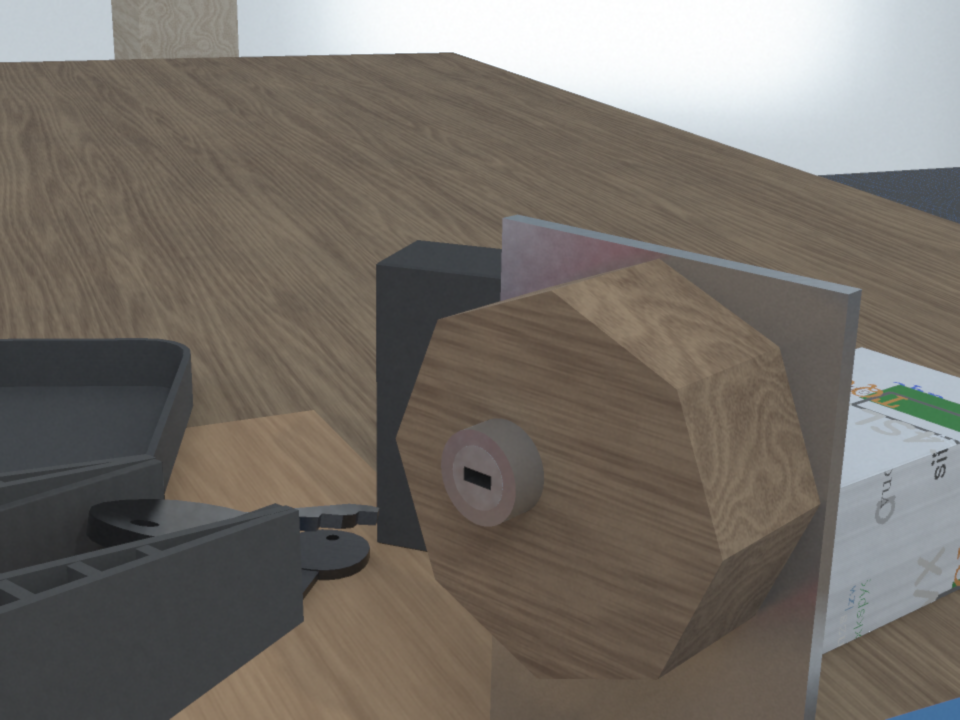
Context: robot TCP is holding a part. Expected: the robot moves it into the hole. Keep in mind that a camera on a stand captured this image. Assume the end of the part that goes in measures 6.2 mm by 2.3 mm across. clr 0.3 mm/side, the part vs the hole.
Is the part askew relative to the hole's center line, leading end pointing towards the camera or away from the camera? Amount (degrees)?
13° away
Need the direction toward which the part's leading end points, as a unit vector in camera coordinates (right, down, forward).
[0.57, 0.03, 0.82]
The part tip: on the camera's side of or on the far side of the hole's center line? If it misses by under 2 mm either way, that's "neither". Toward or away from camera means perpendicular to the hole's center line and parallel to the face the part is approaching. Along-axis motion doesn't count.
camera's side
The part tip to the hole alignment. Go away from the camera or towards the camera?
away
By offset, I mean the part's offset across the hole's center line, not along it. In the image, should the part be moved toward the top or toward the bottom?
Bottom
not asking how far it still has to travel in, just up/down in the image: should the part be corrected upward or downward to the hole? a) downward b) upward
a
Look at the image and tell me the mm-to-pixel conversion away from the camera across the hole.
3.8
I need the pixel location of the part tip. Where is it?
[374, 513]
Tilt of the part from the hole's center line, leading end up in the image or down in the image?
down
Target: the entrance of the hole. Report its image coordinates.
[477, 478]
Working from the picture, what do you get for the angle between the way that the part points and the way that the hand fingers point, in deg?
16
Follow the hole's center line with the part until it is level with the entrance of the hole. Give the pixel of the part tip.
[483, 468]
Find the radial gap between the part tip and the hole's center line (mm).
3
